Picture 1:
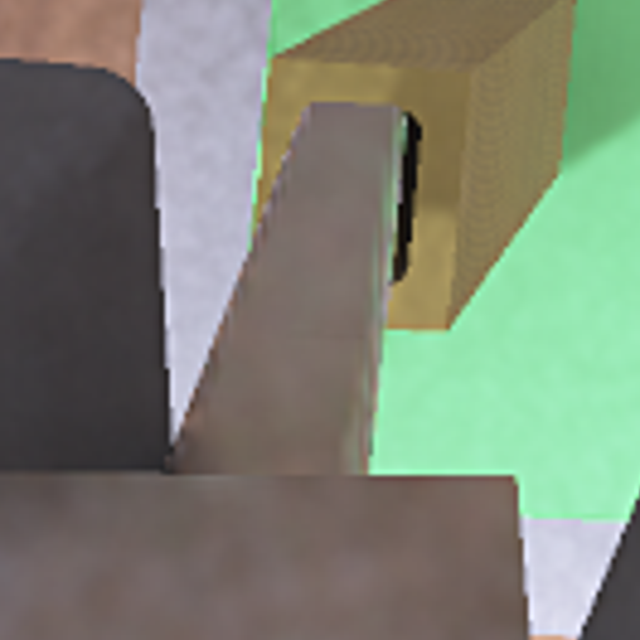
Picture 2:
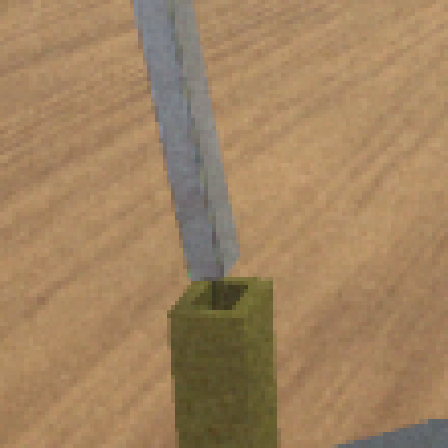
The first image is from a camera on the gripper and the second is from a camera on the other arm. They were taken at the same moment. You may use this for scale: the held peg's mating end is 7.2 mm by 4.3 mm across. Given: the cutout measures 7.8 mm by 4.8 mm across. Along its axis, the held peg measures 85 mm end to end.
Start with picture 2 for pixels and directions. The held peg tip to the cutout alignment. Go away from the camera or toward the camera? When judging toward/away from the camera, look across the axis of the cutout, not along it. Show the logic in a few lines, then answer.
Picture 2: tip at (215, 269), cutout at (221, 295)
Picture 1: tip at (347, 186), cutout at (358, 196)
Let g be the gap along the axis, d the offset away from picture 2's camera, and s the offset to the right in picture 2
s ≈ -0.4 mm
In picture 2 it looks 2.8 mm out along the axis: 0.93 g + 0.38 d = 2.8
In picture 1 it looks -0.6 mm across the axis (down is positive): 0.87 d - 0.49 s = -0.6
Solving: g = 3.4 mm, d = -0.9 mm
Answer: Away
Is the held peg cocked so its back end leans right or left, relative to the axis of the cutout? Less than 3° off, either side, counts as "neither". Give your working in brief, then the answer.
Tip at (215, 269)
20 mm back along its center line: (180, 92)
If it were straight, that would be at (208, 91)
The difference has a component of 28.5 px left
At about 9.5 px/mm, that's 28.5 / 9.5 = 3.0 mm
Its back end leans asin(3.0 / 20) = 9° that way, so its tip points right
Answer: Left
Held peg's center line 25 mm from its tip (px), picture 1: (317, 321)
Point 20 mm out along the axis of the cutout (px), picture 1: (247, 294)
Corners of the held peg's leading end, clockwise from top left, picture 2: (207, 259), (243, 256), (225, 280), (187, 283)
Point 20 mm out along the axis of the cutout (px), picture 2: (213, 120)
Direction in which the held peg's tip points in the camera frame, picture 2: [0.14, 0.94, 0.30]
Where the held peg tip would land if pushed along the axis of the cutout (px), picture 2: (217, 298)
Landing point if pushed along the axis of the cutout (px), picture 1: (363, 172)
